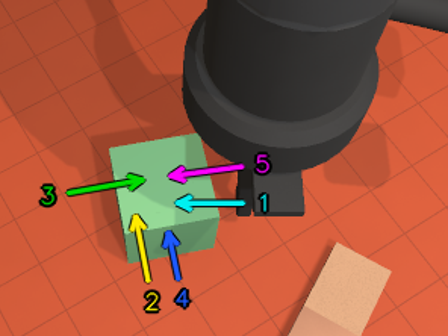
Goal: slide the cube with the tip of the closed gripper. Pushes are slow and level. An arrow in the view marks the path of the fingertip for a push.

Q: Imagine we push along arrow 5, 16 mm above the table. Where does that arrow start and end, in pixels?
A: From (241, 166) to (171, 175)

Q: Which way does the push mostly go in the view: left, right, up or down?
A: left

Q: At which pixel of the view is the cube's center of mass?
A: (162, 199)

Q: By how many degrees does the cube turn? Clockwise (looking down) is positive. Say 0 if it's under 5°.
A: -17
